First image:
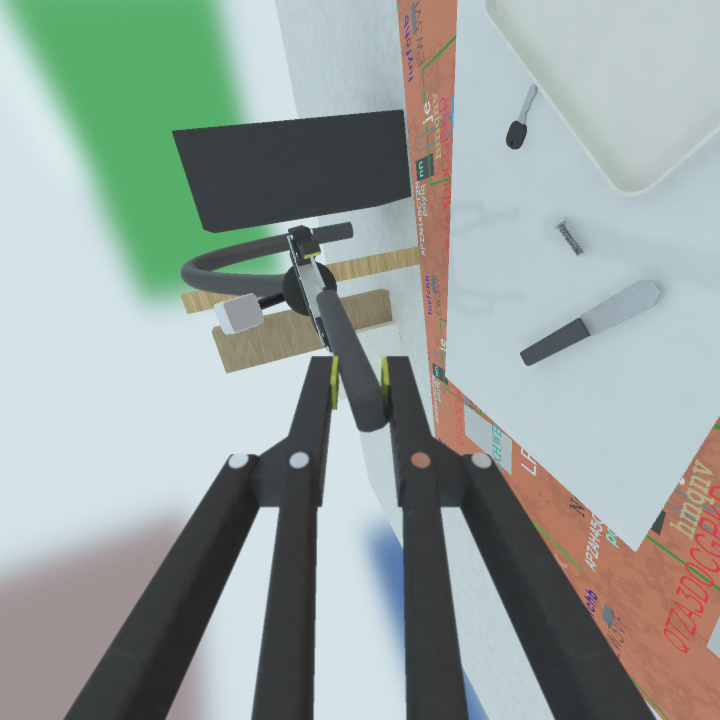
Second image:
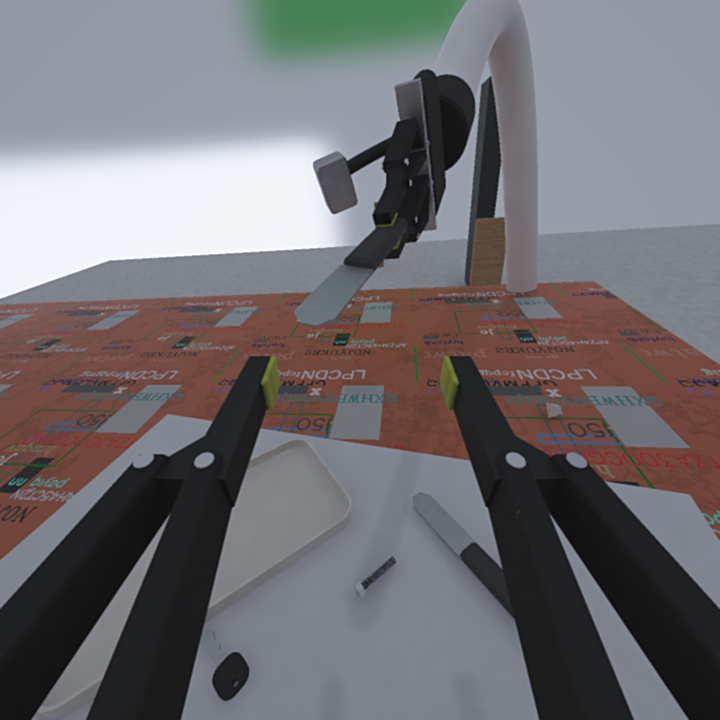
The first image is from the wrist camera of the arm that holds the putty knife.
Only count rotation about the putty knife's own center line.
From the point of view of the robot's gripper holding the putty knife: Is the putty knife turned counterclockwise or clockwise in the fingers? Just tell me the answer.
counterclockwise
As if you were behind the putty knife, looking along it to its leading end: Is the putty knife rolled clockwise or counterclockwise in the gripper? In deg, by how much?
counterclockwise, 12°
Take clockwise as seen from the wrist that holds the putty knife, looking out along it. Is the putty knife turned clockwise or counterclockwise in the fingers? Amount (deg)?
counterclockwise, 12°
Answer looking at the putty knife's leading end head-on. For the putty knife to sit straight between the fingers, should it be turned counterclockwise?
yes
